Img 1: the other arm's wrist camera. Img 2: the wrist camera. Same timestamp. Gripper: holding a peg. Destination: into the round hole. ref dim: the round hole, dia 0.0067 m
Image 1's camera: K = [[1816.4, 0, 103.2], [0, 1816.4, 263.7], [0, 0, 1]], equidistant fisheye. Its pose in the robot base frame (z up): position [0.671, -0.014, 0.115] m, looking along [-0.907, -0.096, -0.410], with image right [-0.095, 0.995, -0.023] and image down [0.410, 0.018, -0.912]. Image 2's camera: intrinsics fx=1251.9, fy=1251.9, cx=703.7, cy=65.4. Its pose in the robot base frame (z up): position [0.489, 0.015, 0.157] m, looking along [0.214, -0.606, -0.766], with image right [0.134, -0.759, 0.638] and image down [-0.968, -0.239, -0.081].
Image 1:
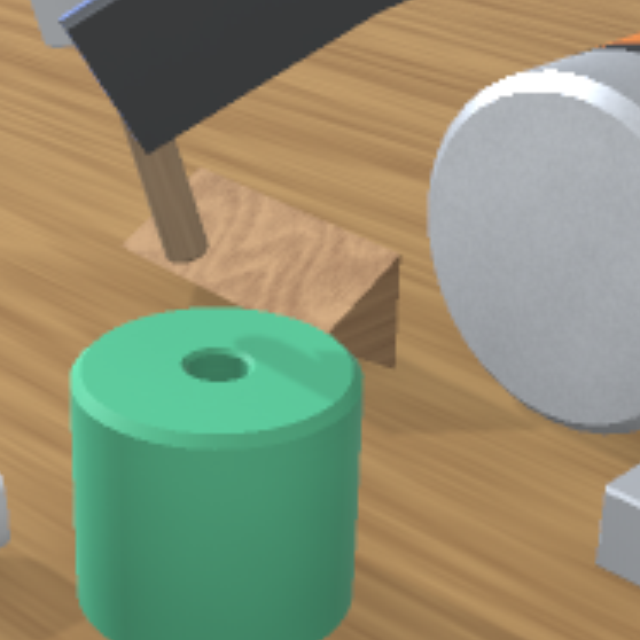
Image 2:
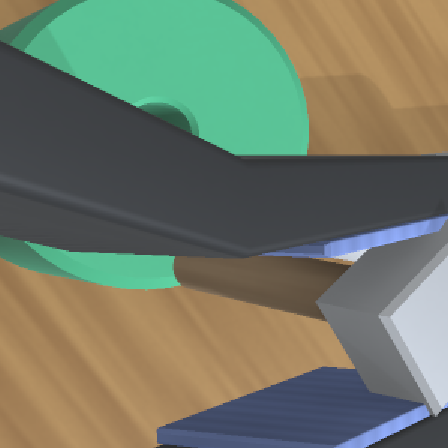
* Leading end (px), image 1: (189, 256)
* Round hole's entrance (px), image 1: (218, 364)
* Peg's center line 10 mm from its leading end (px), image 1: (161, 172)
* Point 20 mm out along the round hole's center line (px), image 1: (219, 186)
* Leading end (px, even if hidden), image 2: (193, 262)
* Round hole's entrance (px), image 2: (158, 136)
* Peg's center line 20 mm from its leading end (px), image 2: (333, 292)
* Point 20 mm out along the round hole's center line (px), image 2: (229, 127)
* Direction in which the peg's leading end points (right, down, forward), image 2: [-0.82, -0.04, 0.57]
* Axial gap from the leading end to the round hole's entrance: 7.2 mm
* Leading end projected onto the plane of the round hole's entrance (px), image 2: (169, 259)
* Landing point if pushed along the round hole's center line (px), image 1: (189, 315)
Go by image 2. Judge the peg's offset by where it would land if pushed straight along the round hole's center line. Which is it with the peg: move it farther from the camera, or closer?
Move it closer to the camera, 1.6 mm.
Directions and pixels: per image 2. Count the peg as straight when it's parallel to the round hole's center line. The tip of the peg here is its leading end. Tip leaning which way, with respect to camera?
Toward the camera.
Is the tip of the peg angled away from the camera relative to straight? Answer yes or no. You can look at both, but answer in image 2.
no
